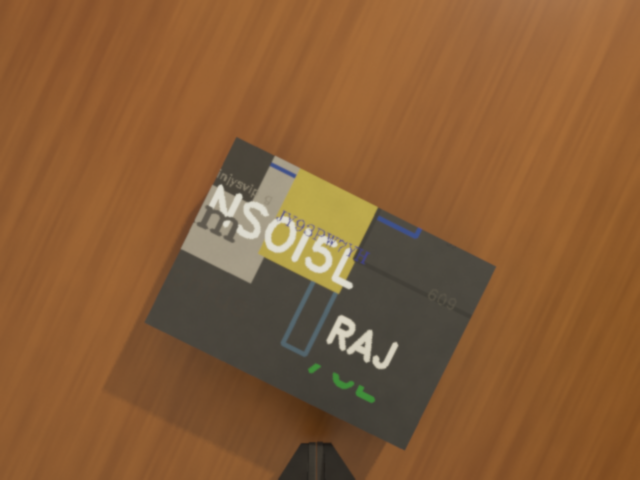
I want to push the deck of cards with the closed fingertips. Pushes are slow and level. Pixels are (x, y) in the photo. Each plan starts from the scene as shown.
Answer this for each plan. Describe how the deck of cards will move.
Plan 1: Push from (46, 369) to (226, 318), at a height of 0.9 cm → It slides, and turns clockwise by about 10° (seen from above).
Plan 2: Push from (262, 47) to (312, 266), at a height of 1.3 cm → It slides, and turns counterclockwise by about 20° (seen from above).
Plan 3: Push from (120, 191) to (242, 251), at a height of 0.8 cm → It slides along with almost no turn.
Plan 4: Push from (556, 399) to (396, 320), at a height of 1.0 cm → It slides along with almost no turn.
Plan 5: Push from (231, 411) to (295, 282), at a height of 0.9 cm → It slides, and turns clockwise by about 10° (seen from above).
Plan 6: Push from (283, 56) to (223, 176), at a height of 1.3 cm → It slides, and turns counterclockwise by about 10° (seen from above).
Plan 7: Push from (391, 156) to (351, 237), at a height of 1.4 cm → It slides along with almost no turn.
